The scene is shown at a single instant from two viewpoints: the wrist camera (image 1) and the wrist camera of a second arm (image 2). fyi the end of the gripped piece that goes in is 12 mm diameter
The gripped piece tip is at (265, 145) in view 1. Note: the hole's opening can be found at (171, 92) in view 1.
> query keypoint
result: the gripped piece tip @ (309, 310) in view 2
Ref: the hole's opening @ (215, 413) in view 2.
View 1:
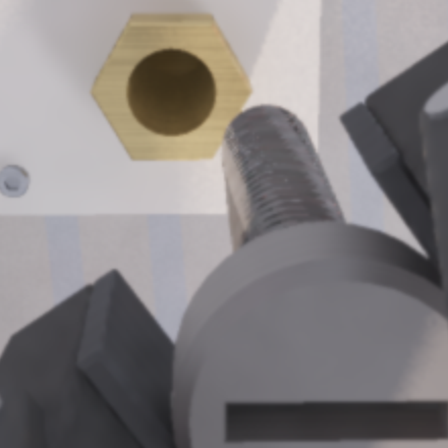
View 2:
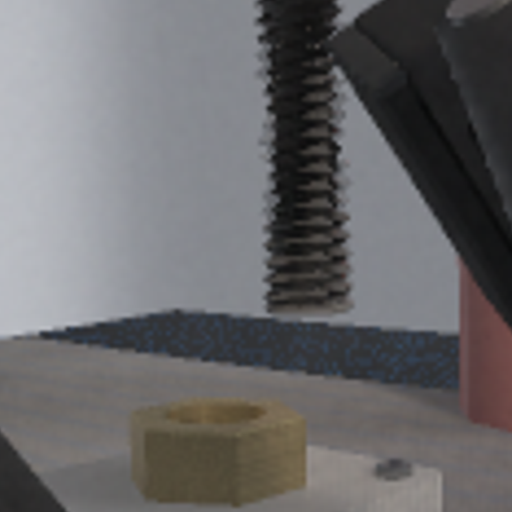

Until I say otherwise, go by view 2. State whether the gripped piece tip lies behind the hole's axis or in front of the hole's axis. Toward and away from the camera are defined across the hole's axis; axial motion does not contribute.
Behind
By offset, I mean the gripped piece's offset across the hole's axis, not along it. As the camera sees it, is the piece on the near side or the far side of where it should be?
the far side
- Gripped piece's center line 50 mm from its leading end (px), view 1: (303, 288)
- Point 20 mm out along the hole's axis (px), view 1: (169, 126)
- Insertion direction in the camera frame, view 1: [-0.02, -0.22, 0.97]
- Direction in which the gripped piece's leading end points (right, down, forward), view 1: [-0.02, -0.22, 0.97]
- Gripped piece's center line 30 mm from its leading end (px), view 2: (301, 74)
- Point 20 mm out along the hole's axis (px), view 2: (210, 254)
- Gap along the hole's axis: 11.9 mm
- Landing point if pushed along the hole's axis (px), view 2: (310, 401)
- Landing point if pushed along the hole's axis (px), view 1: (259, 124)
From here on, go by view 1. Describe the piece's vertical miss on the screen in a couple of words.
Too far down
